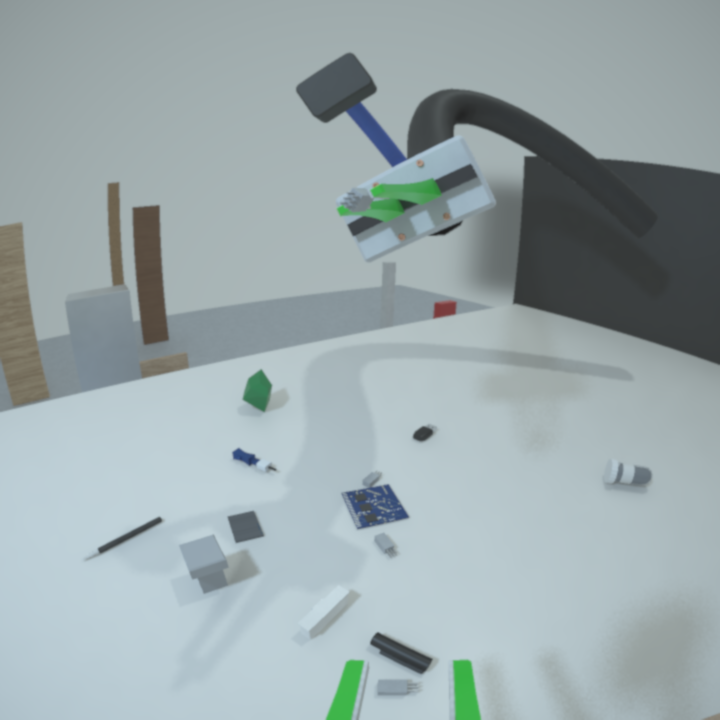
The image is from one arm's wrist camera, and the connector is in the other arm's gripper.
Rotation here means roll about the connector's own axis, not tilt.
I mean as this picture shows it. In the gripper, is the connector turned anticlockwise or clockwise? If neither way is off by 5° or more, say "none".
anticlockwise
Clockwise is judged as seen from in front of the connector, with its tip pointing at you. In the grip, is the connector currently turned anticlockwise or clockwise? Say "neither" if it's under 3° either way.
anticlockwise
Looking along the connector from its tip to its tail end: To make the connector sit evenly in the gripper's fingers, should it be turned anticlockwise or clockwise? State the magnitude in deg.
28° clockwise
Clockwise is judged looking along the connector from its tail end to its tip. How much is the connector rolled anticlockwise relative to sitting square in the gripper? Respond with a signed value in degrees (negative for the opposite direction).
-28
